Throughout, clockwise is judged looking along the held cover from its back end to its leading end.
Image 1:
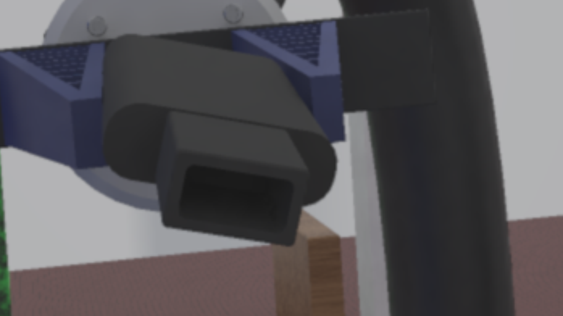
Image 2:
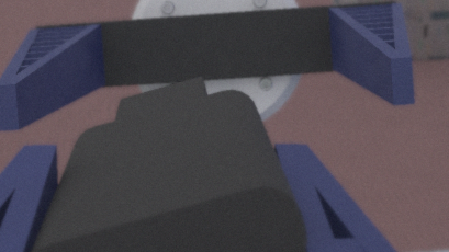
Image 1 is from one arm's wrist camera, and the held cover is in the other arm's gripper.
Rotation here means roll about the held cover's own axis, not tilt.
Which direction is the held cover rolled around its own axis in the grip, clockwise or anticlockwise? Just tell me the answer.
anticlockwise

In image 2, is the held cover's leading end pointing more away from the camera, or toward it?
away
